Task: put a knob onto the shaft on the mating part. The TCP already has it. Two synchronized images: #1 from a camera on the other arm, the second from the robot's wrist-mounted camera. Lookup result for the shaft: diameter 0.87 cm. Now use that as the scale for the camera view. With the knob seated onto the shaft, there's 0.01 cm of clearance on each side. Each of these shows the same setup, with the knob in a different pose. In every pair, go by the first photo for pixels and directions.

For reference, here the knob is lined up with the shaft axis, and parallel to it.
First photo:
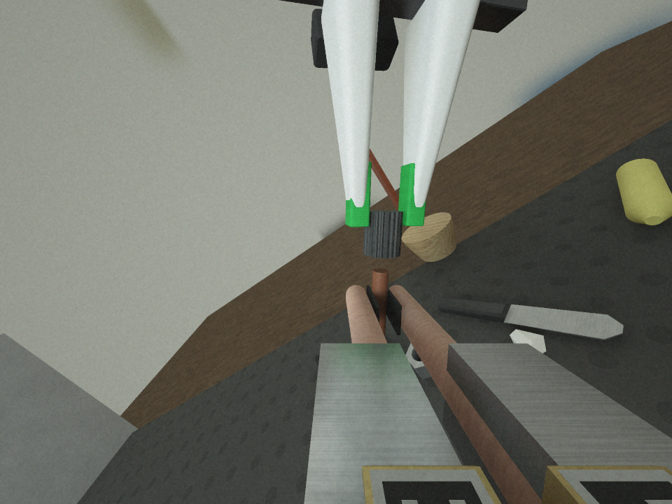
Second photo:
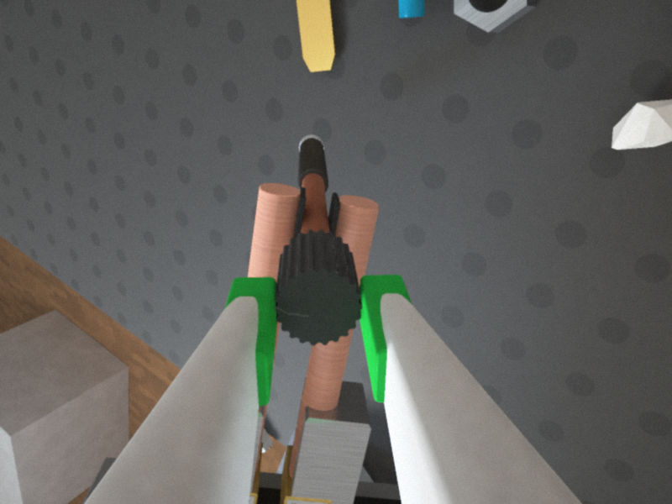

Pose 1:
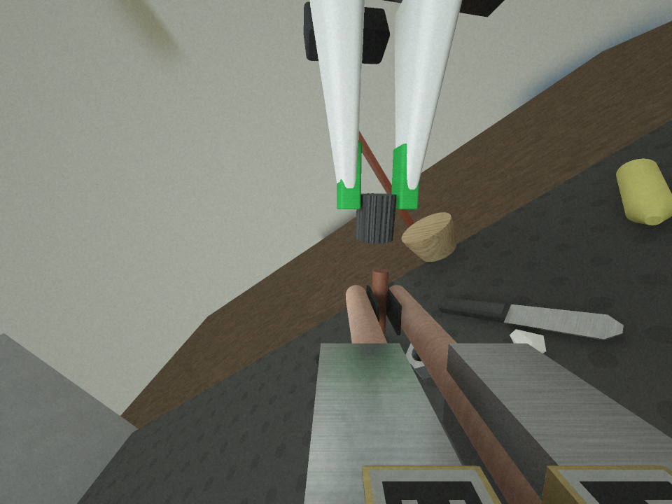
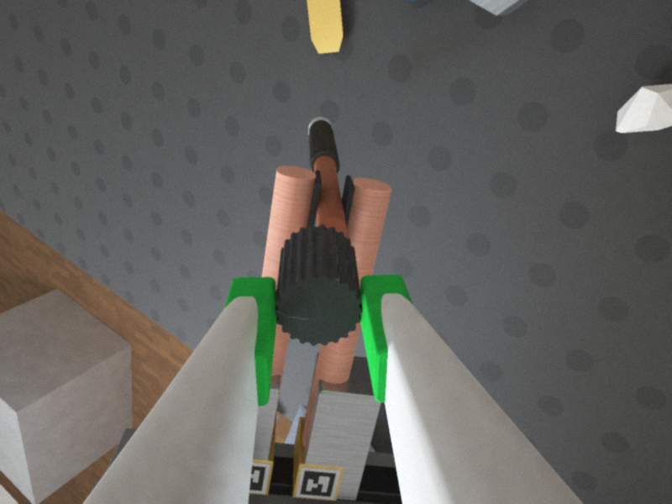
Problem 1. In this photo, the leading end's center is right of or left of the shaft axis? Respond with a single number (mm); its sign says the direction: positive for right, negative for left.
-4
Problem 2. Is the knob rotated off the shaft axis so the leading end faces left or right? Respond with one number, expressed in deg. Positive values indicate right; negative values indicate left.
-1
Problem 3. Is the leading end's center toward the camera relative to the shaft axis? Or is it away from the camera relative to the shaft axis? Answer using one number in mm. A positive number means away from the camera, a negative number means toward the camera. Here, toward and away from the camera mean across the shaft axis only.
-1
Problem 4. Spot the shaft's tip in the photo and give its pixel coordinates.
[380, 270]
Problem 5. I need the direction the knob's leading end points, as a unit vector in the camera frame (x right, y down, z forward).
[-0.01, 0.96, 0.29]

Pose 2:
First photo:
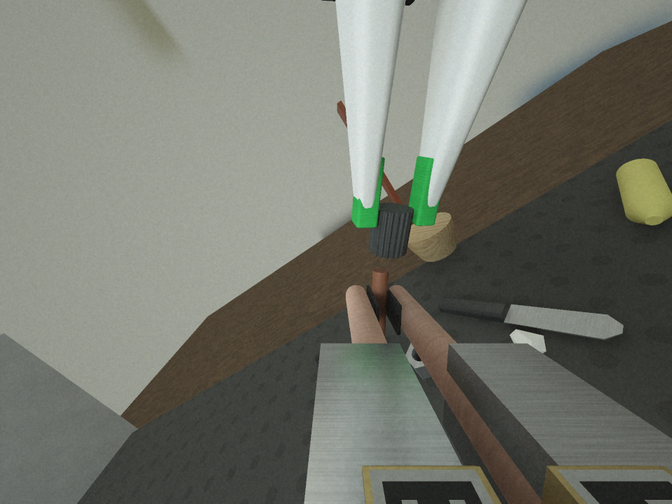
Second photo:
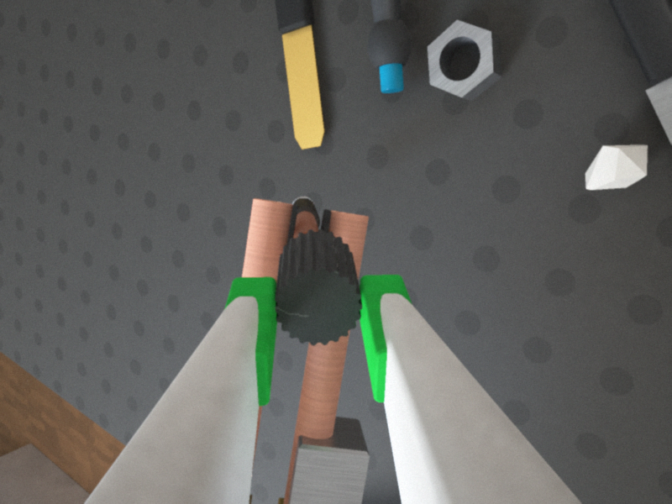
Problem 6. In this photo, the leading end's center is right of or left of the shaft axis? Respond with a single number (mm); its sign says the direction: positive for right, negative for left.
3
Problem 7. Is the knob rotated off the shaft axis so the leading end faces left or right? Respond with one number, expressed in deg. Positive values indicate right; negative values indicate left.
-4
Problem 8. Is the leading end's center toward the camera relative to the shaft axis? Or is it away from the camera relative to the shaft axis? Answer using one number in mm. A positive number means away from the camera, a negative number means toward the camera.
-2
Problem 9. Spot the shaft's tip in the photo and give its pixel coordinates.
[380, 270]
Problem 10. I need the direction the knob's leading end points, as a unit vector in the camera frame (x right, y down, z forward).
[-0.03, 0.90, 0.44]
